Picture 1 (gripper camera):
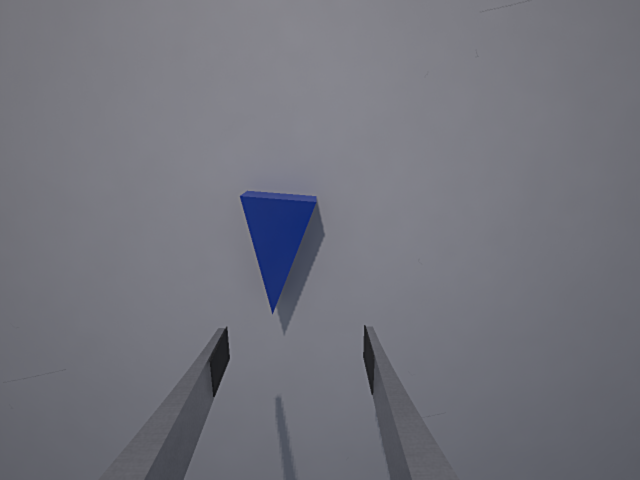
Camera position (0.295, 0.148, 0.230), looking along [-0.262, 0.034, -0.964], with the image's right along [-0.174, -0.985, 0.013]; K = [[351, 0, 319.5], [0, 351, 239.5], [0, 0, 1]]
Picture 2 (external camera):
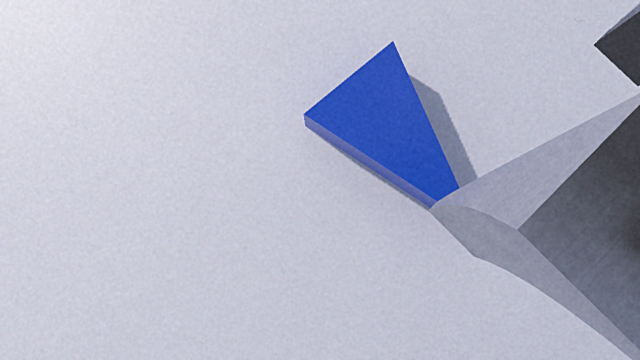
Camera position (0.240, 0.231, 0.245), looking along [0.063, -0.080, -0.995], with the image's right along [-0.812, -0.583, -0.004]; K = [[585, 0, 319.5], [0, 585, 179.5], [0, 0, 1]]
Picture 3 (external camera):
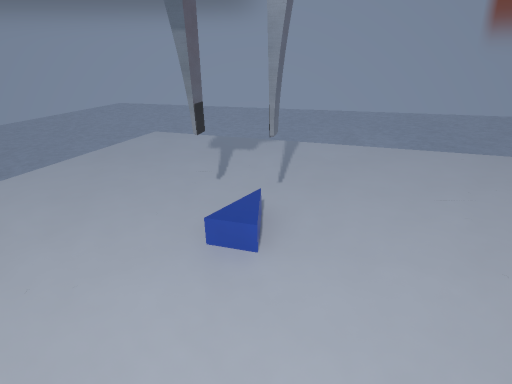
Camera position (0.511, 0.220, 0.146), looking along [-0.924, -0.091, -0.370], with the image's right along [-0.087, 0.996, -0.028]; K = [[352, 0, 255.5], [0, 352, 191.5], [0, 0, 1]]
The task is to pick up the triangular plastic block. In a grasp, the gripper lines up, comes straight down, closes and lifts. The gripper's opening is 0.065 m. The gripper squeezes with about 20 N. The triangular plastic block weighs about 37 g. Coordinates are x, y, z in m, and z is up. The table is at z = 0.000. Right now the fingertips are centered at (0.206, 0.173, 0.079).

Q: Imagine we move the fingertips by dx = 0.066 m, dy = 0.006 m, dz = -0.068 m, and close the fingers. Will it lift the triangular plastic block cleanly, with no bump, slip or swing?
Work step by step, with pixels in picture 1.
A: Open fingertips: (219, 192) and (324, 191)
Their height above the table: 0.011 m
Way in: clear.
The fingers overlap it by 0.013 m from their tips.
Width at the pads: 0.045 m
Once gripped, the pads press on it head-on.
Weight: about 37 g
Center of mass: (278, 235), 0.024 m horizontally from the middle of where it's gripped
The pads can hold that.
Answer: Yes.

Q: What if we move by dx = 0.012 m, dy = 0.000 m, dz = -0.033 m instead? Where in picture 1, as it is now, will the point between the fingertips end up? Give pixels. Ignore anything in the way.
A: (295, 291)

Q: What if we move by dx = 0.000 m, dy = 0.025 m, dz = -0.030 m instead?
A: (254, 320)

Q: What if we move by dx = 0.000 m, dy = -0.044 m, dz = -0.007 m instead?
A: (383, 320)

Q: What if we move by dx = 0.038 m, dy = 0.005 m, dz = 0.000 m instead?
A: (268, 270)
